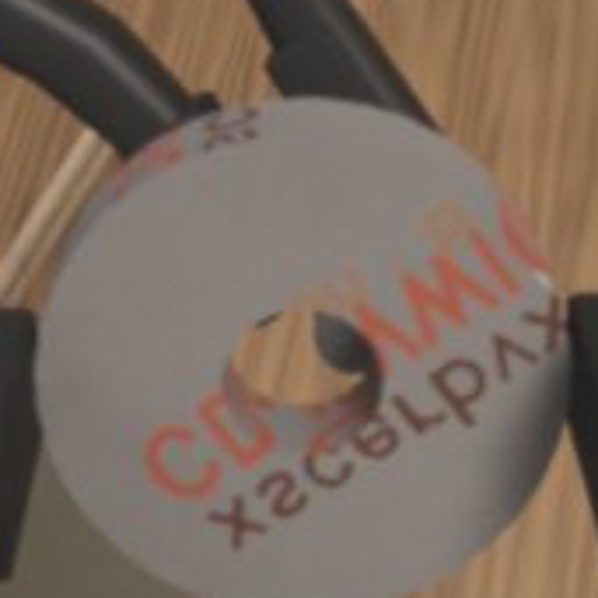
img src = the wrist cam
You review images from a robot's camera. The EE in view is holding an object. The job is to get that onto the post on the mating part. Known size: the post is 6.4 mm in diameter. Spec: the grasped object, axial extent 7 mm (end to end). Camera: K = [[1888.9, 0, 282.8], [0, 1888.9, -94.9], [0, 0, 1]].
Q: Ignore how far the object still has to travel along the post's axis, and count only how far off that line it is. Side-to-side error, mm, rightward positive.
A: -4.0 mm
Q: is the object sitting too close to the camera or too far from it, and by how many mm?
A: too close to the camera, 1.3 mm
